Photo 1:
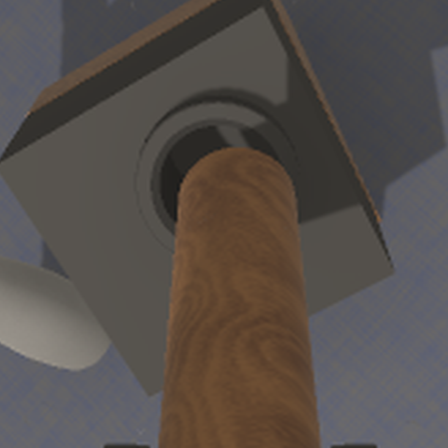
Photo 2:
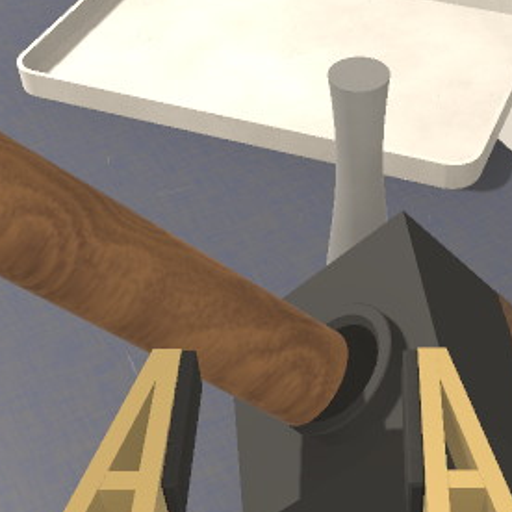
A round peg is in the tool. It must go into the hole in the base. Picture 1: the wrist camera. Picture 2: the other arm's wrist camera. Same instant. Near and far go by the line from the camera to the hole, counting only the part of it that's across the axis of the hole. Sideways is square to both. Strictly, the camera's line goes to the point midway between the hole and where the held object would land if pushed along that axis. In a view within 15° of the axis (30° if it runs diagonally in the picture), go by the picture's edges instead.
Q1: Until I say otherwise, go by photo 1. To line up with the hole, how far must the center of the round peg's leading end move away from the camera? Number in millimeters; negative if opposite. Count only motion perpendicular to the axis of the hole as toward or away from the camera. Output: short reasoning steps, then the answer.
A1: Photo 1: tip at (237, 204), hole at (217, 188)
Photo 2: tip at (312, 377), hole at (332, 367)
Let g be the gap along the axis, d the offset away from photo 1's camera, and s the offset to the right in photo 1
s ≈ 4.6 mm
In photo 1 it looks 3.5 mm out along the axis: 0.29 g + 0.96 d - 0.03 s = 3.5
In photo 2 it looks 2.9 mm out along the axis: 0.79 g + 0.55 d - 0.27 s = 2.9
Solving: g = 3.3 mm, d = 2.8 mm
Answer: -2.8
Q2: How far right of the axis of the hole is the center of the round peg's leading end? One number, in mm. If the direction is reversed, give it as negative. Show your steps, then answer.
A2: Tip at (237, 204), hole at (217, 188)
Gap along the axis ≈ 3.4 mm
Pushed straight in, it lands at (237, 199)
Its miss has a component of 19.5 px right
Scale that way ≈ 4.2 px/mm
Offset = 19.5 / 4.2 = 4.6 mm
Answer: 4.6
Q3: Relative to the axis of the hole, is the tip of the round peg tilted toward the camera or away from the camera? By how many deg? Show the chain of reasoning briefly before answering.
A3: If it were straight, the round peg would be seen about 18° from end-on
It's seen about 25° from end-on
Its tail end leans 25 - 18 = 7° away from the camera, so its tip points toward the camera
Answer: toward, 7°
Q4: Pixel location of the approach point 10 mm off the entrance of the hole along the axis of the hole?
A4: (217, 201)
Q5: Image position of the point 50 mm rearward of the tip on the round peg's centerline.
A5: (238, 312)
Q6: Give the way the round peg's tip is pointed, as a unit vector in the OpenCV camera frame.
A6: [0.00, -0.65, 0.76]
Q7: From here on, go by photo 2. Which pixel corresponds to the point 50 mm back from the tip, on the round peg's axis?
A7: (155, 291)
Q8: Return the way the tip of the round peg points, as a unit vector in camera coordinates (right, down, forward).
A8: [0.73, 0.43, 0.54]
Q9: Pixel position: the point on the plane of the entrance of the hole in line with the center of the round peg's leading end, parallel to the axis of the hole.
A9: (320, 383)
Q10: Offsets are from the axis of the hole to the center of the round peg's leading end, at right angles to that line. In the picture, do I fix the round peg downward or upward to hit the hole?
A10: Fix it upward in the picture.
